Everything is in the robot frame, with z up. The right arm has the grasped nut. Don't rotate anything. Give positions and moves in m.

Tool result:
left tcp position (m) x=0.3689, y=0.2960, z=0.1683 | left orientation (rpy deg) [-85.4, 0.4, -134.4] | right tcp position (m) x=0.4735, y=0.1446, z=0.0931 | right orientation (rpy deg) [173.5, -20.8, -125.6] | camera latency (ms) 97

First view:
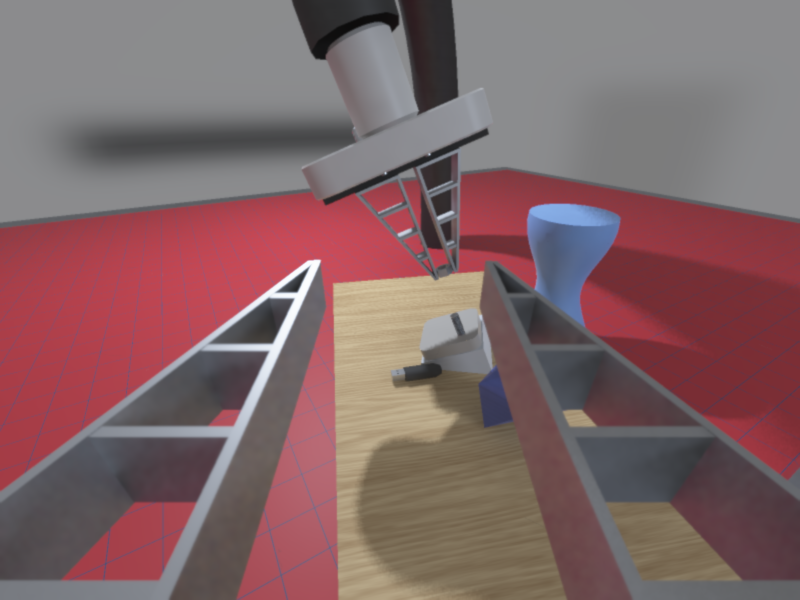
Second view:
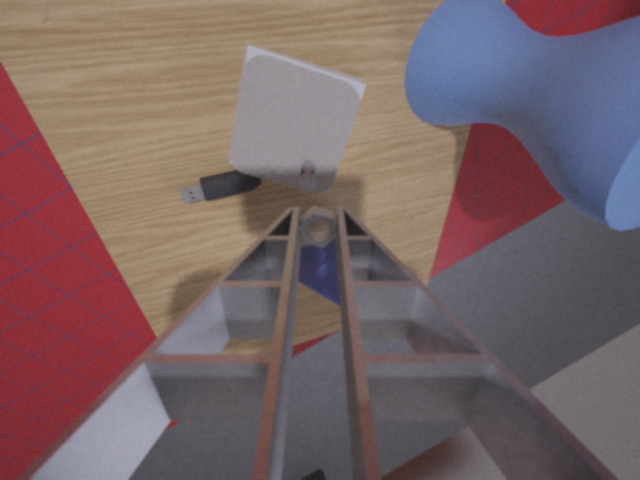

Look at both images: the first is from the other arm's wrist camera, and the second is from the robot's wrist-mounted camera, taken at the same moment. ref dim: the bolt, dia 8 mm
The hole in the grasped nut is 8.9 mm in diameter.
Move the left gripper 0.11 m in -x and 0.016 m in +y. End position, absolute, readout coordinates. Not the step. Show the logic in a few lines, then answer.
Now at x=0.3689, y=0.2960, z=0.1683
Move by x=-0.1100, y=0.0160, z=0.0000
x: 0.3689 - 0.1100 = 0.2589
y: 0.2960 + 0.0160 = 0.3120
z: 0.1683 + 0.0000 = 0.1683
=> x=0.2589, y=0.3120, z=0.1683
